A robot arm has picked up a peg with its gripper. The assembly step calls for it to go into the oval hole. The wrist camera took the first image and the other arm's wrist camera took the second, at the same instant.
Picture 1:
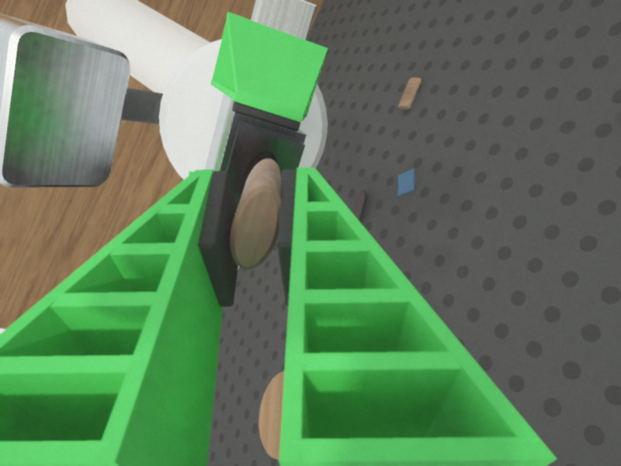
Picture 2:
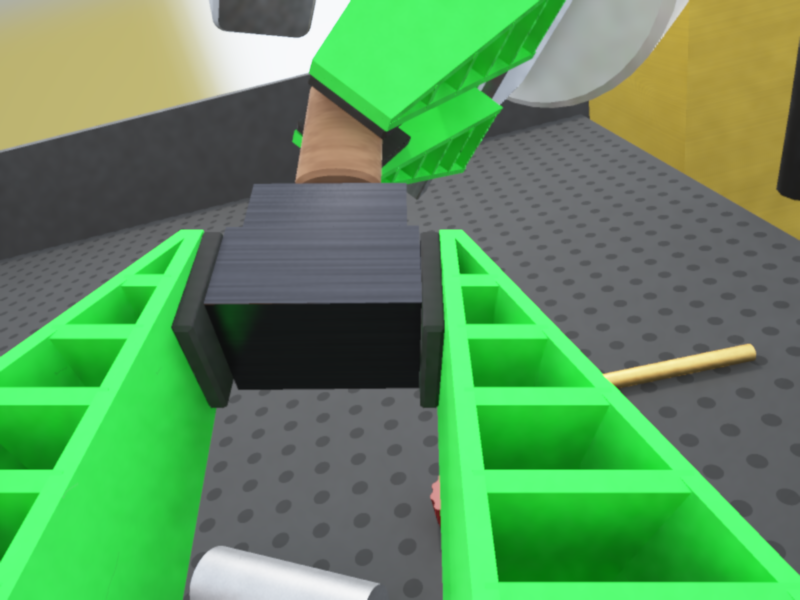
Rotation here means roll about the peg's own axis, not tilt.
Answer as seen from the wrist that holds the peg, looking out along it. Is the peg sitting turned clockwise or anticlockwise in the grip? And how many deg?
19 degrees clockwise
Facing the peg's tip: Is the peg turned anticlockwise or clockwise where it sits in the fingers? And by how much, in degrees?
19 degrees anticlockwise
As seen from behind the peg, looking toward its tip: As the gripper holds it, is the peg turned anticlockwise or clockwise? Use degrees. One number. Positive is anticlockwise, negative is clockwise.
-19
